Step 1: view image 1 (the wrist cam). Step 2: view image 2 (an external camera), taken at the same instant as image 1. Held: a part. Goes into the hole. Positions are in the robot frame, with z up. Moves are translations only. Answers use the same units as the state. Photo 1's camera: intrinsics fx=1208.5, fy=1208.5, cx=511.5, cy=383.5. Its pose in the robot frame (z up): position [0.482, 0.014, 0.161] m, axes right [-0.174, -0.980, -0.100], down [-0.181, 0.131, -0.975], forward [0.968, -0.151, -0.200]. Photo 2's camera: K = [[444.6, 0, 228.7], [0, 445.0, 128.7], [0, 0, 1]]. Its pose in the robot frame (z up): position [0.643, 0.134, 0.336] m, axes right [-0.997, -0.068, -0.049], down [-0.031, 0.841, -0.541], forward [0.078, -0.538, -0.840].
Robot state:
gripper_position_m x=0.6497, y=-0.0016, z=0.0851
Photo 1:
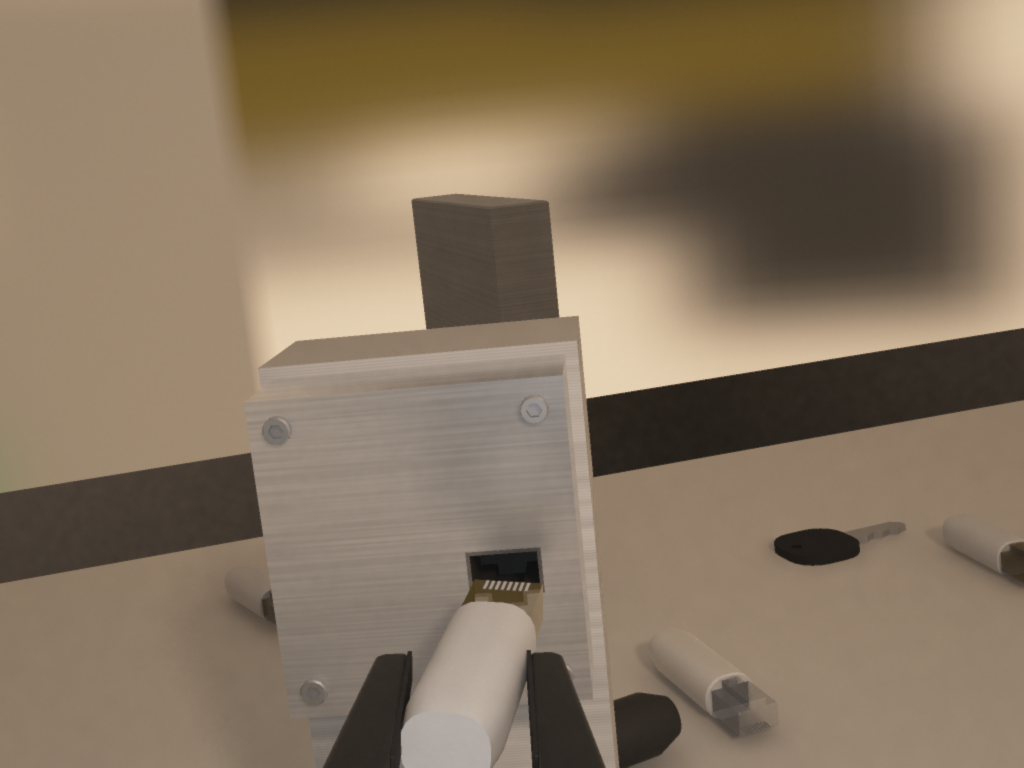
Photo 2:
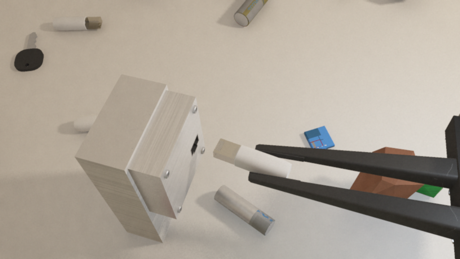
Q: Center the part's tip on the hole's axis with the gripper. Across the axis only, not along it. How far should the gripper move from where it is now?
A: x=0.0004, y=0.0017, z=-0.0008

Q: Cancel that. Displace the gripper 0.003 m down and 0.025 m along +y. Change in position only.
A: x=0.0000, y=0.0250, z=-0.0030
